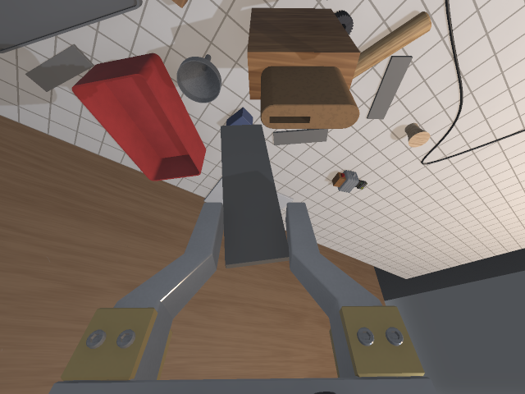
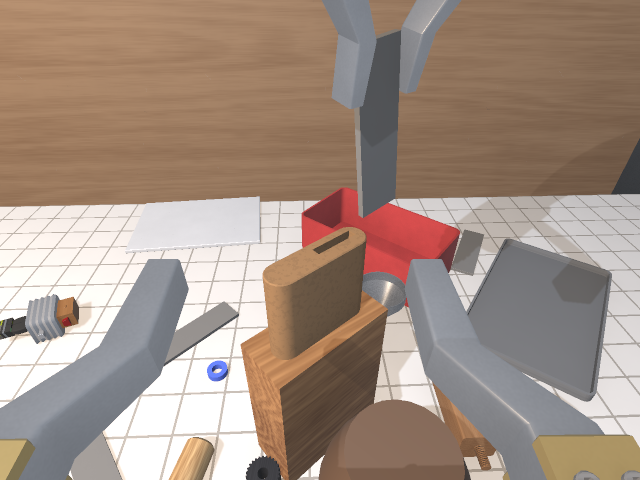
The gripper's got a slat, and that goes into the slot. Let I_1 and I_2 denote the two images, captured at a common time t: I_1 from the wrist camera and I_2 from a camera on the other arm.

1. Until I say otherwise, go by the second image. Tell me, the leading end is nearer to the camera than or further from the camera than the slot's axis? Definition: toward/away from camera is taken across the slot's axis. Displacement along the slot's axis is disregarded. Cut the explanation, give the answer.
Further
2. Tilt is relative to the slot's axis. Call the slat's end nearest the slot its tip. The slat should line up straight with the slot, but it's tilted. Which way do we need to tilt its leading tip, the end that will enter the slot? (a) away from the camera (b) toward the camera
b
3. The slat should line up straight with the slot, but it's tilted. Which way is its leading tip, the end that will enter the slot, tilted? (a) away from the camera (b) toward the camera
a
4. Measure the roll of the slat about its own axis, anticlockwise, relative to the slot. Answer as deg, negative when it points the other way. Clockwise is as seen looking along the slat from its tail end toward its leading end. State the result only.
-3
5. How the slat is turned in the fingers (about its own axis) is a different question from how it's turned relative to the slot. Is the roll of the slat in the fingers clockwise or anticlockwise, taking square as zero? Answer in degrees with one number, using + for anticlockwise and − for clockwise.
-3
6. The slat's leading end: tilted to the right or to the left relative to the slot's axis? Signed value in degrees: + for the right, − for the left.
5
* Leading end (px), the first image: [241, 127]
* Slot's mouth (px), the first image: [289, 119]
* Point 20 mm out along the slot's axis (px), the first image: [292, 137]
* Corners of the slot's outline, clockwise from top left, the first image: [269, 116], [310, 116], [309, 123], [269, 123]
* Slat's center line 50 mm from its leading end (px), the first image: [248, 181]
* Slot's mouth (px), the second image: [334, 241]
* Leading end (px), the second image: [377, 206]
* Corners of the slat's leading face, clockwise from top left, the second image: [358, 215], [390, 196], [395, 198], [363, 218]
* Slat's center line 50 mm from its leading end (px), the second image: [377, 131]
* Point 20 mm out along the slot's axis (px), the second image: [335, 213]
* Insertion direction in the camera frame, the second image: [0.00, 0.81, 0.59]
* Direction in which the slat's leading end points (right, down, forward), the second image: [0.10, 0.75, 0.65]
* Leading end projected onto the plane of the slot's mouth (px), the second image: [375, 221]
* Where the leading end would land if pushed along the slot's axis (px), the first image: [242, 117]
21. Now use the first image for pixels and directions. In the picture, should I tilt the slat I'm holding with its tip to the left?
No
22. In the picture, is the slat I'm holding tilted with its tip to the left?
Yes
